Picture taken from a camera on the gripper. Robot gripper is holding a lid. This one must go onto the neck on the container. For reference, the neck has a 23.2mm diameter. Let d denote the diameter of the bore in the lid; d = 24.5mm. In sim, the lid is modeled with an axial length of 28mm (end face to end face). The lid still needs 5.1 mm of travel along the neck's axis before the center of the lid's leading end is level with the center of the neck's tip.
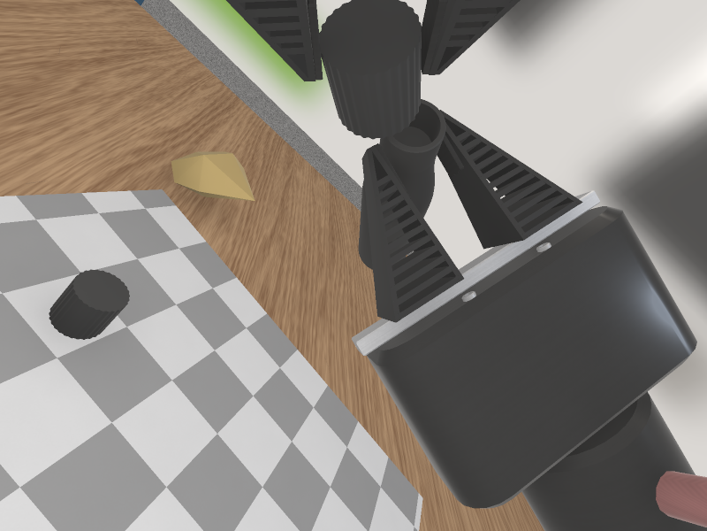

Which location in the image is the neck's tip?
(414, 124)

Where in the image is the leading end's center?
(378, 103)

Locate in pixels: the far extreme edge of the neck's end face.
(418, 98)

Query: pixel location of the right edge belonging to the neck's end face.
(444, 129)

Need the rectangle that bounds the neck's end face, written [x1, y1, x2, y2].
[383, 98, 445, 150]

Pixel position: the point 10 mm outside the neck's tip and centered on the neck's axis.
(419, 105)

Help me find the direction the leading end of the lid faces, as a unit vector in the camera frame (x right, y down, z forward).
[0.13, 0.31, 0.94]

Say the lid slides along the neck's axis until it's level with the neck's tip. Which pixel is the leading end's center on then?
(377, 112)

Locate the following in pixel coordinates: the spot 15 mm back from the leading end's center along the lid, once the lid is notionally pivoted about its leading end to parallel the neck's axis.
(381, 70)

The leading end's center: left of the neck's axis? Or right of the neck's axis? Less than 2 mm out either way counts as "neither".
left

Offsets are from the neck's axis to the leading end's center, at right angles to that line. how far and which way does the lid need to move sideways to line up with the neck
14 mm right

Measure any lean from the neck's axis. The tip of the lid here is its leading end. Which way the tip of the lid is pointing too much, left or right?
It points too much to the right.

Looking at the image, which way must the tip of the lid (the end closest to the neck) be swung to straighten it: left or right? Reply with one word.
left

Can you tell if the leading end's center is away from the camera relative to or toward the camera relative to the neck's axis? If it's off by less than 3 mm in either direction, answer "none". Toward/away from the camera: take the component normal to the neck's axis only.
none

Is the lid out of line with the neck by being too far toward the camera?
No
